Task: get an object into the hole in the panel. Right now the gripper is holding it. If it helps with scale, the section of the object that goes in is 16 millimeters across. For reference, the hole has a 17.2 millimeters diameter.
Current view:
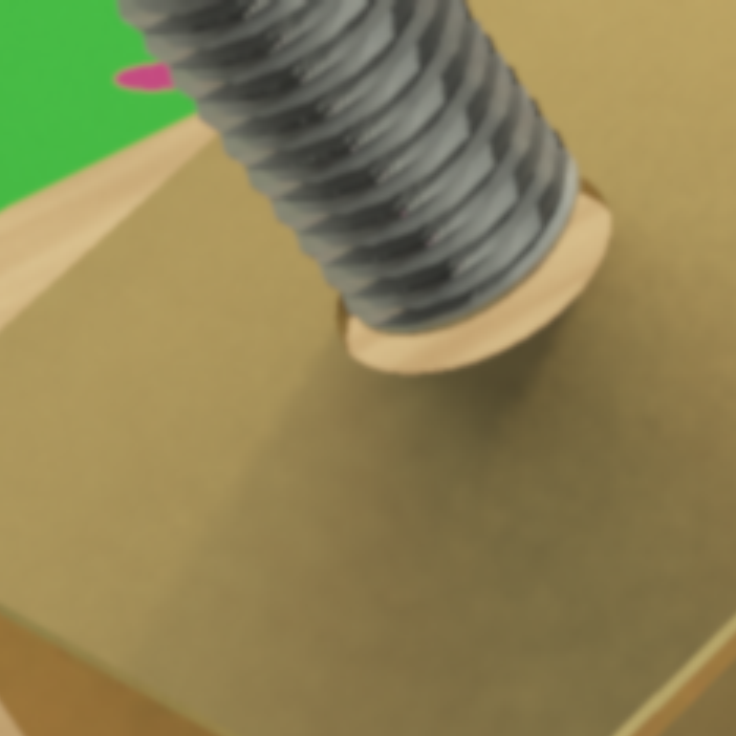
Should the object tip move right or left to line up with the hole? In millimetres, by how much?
0 mm

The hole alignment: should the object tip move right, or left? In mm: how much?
0 mm

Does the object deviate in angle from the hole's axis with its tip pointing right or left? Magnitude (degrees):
7° right

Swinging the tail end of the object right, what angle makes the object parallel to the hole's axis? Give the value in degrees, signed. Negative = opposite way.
7
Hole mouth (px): [471, 268]
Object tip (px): [466, 240]
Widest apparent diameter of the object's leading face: 254 px
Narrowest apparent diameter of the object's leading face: 137 px
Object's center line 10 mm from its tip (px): [375, 117]
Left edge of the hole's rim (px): [340, 339]
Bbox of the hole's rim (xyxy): [335, 167, 609, 372]
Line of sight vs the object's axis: 58°
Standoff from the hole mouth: 2 mm
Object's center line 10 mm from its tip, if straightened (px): [395, 106]
